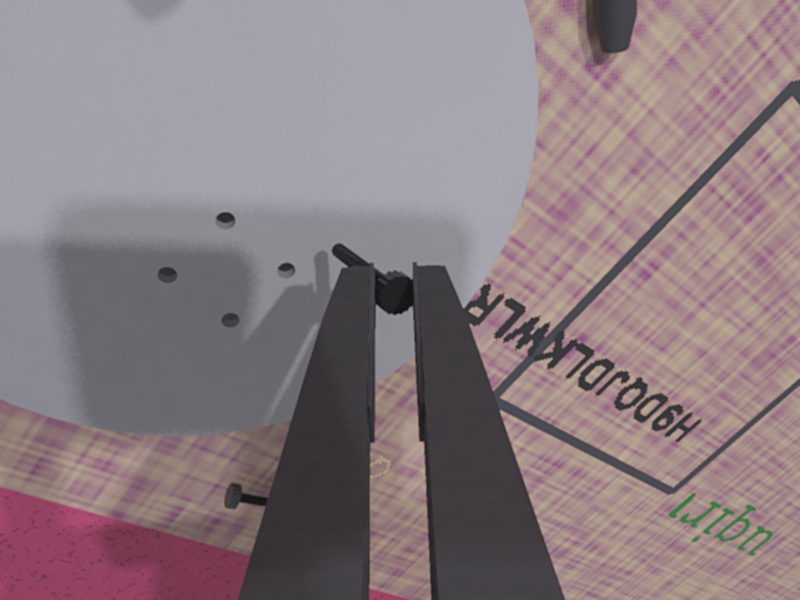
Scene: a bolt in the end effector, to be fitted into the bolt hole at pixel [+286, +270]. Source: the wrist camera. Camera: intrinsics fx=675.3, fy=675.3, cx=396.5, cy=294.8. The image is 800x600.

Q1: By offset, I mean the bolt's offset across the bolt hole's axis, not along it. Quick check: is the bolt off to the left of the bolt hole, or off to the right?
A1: It's off to the right.

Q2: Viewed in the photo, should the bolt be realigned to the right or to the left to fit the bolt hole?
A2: Left

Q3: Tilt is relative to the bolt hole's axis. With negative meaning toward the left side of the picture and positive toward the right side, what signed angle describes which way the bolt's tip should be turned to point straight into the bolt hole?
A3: +16°

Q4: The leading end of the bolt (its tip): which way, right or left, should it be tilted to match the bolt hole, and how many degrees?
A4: Right, 16°

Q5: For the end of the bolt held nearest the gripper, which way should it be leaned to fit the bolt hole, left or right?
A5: left

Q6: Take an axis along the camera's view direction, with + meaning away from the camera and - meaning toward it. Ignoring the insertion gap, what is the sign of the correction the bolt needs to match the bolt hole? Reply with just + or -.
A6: +

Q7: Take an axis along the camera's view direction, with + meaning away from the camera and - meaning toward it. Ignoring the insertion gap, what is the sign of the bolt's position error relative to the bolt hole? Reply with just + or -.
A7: -

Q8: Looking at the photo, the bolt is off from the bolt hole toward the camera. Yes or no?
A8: Yes

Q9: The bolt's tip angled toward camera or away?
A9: away

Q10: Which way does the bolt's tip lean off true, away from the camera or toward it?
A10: Away
